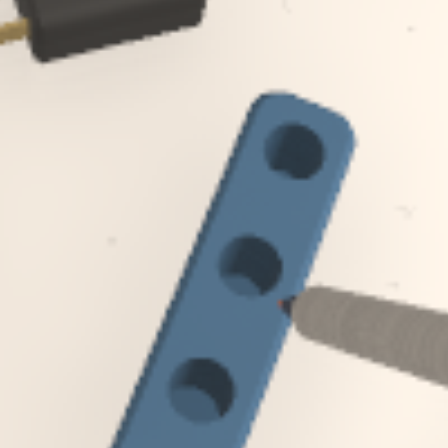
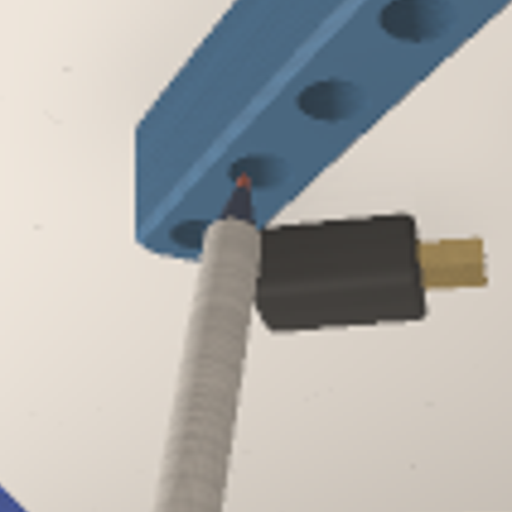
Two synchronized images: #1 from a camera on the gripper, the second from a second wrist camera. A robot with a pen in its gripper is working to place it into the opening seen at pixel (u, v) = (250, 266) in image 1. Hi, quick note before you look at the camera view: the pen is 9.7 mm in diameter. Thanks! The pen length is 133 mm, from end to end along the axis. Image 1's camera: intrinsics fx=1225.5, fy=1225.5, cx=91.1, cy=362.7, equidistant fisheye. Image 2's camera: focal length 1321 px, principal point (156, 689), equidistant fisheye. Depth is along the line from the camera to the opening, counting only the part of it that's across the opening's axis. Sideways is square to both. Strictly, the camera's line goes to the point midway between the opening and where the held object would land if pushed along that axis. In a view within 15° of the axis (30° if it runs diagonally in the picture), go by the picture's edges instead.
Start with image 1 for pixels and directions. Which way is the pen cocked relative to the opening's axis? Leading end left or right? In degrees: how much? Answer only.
Left, 18.0°
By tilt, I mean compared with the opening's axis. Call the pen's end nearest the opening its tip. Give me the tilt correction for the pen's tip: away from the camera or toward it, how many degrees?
Toward the camera, 16.2°
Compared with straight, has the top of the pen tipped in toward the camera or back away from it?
It has tipped 16.2 degrees in toward the camera.
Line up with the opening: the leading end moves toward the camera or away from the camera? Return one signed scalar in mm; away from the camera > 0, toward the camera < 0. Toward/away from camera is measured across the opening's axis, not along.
6.6
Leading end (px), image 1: (280, 303)
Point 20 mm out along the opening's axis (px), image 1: (266, 229)
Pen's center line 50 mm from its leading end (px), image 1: (388, 332)
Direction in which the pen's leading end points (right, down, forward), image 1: [-0.17, -0.13, 0.98]
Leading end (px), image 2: (244, 175)
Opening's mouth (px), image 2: (262, 172)
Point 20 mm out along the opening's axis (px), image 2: (265, 262)
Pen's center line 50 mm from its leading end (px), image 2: (213, 357)
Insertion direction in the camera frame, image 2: [0.00, -0.99, 0.17]
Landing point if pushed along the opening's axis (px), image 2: (243, 143)
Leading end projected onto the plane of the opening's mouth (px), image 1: (273, 314)
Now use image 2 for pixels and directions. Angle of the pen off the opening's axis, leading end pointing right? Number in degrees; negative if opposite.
6.2
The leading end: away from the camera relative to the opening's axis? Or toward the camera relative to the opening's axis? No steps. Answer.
Toward
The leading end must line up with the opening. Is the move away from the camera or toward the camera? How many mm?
Away, 10.2 mm
